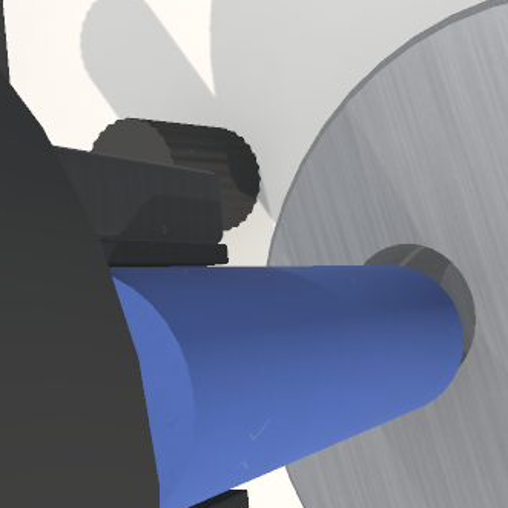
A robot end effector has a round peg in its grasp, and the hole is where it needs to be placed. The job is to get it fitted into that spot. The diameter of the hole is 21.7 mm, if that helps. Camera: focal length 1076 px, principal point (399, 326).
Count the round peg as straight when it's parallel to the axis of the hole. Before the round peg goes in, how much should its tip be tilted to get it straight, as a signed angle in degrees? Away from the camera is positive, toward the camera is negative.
-10°
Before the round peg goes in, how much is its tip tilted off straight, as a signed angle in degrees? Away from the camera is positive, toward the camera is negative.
+10°
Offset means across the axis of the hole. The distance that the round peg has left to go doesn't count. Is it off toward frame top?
No
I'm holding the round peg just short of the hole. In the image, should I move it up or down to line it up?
up
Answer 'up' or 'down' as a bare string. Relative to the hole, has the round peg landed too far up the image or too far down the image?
down
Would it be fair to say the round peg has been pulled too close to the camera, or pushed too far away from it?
pushed
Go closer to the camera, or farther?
Closer.
